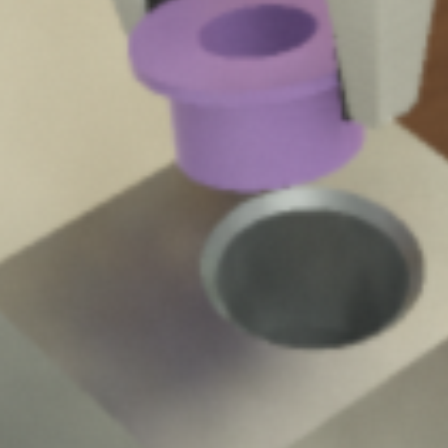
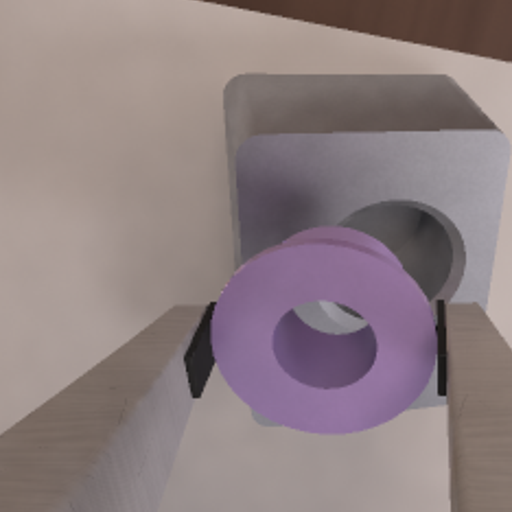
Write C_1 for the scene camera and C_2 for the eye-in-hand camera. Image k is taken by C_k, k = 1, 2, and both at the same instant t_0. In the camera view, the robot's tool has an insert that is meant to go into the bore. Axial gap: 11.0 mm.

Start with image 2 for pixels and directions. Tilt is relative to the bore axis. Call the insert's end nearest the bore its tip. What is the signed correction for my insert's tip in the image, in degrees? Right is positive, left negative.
-13.5°

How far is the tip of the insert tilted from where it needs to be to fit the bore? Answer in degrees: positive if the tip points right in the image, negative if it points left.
+13.5°

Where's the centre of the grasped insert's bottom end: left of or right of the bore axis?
Left

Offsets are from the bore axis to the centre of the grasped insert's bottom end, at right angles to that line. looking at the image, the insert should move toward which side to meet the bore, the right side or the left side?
the right side

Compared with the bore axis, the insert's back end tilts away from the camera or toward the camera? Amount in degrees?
9.4° toward

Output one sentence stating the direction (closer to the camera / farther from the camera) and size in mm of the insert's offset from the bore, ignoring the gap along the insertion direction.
The insert is 7 mm closer to the camera.

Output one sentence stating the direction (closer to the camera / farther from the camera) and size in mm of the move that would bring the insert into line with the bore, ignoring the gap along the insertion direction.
Move it 7 mm farther from the camera.
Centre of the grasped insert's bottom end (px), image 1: (270, 143)
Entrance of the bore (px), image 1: (313, 266)
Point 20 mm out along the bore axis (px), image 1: (319, 152)
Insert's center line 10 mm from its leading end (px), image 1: (262, 75)
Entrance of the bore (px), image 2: (391, 271)
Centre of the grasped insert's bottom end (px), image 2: (335, 294)
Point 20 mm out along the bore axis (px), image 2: (419, 332)
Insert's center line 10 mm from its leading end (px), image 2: (329, 325)
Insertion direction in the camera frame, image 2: [-0.28, -0.57, 0.77]
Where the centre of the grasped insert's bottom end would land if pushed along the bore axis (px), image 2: (324, 262)
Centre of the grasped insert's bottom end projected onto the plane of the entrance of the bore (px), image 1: (268, 204)

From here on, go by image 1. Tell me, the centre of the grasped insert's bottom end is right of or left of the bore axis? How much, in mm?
6 mm left

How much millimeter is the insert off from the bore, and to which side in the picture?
6 mm to the left
